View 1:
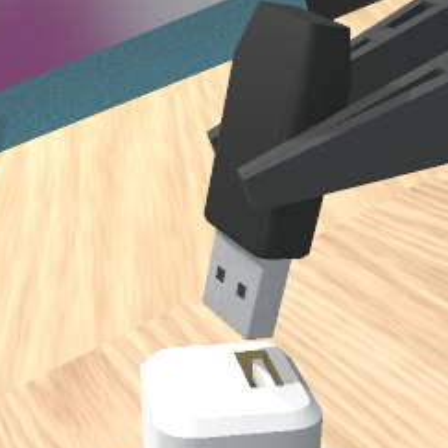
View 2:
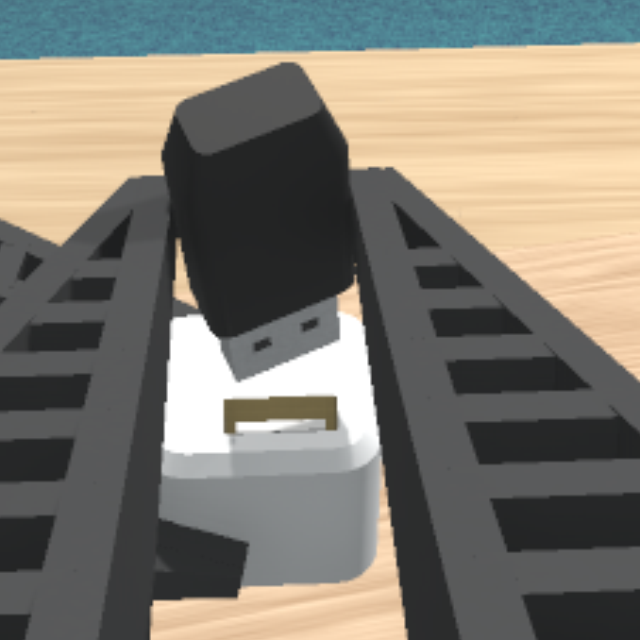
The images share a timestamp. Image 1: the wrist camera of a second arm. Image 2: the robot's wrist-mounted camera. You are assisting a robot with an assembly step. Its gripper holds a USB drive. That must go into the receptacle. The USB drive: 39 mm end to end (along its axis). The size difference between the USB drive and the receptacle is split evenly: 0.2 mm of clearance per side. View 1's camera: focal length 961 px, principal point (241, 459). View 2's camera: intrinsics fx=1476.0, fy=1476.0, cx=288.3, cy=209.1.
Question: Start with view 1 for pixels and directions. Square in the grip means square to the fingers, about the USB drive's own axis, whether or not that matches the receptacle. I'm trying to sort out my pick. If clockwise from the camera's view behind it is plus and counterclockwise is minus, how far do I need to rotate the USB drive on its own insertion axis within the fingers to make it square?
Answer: 21.5°

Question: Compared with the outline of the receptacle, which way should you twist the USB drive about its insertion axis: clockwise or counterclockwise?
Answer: Twist it clockwise.

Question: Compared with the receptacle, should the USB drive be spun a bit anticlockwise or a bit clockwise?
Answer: clockwise

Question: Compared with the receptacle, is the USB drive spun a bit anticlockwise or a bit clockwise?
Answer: anticlockwise

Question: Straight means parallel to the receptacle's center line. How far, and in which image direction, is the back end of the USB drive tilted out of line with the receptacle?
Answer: 10.6° to the right

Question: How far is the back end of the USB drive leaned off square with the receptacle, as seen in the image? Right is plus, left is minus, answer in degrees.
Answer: 10.6°

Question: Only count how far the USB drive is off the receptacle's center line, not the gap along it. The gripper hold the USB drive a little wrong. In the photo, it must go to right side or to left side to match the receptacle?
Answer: Right side

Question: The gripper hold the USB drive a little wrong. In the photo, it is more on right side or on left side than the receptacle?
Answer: Left side

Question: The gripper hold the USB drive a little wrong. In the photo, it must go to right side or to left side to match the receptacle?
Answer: Right side
